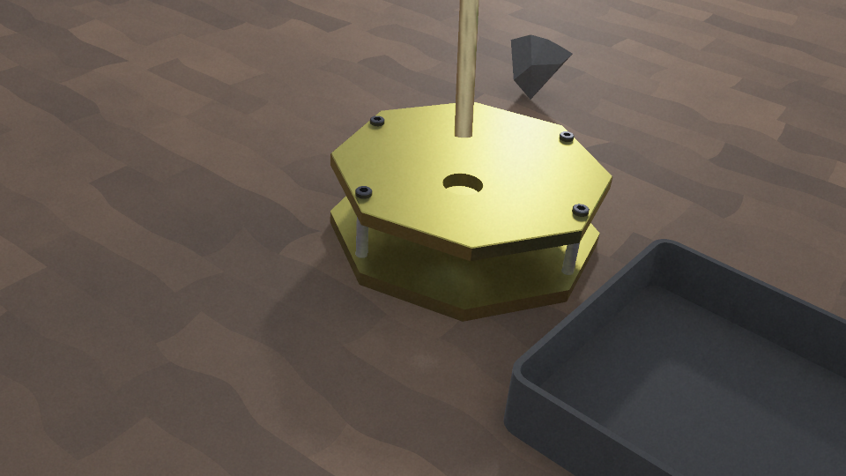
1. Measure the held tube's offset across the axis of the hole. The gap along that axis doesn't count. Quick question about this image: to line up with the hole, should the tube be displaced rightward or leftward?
It should be displaced rightward.
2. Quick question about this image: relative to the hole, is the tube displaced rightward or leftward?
It's displaced leftward.
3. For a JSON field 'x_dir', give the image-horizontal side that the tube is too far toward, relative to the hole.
left
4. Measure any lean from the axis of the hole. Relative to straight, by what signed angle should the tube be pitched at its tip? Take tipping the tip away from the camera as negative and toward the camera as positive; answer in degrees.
-16°
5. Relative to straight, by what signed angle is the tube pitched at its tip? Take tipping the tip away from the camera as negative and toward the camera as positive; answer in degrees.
+16°
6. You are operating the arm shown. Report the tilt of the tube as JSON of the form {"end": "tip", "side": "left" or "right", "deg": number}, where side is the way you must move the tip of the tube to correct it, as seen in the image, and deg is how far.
{"end": "tip", "side": "left", "deg": 4}
